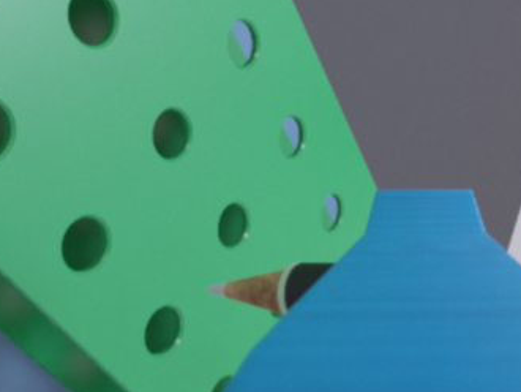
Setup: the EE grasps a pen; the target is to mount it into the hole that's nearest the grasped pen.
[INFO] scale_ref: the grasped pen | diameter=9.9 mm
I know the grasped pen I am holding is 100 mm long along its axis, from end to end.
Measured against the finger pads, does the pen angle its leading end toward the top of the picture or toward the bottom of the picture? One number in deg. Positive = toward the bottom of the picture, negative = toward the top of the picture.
9
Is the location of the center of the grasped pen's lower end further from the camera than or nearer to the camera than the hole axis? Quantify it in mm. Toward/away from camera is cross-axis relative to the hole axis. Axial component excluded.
4.3 mm further
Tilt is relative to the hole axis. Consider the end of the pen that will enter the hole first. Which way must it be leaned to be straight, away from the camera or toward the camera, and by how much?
Toward the camera, 4°
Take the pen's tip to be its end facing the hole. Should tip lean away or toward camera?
toward
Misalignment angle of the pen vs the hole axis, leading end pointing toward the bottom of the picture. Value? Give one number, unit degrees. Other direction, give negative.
8
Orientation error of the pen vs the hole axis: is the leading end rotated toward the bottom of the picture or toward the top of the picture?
down
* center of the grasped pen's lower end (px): [209, 289]
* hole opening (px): [87, 244]
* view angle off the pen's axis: 47°
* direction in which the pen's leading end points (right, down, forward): [-0.89, 0.02, 0.46]
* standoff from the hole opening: 26.2 mm
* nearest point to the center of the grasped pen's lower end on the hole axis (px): [197, 266]
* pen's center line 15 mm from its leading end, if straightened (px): [279, 304]
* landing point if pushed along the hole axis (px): [100, 266]
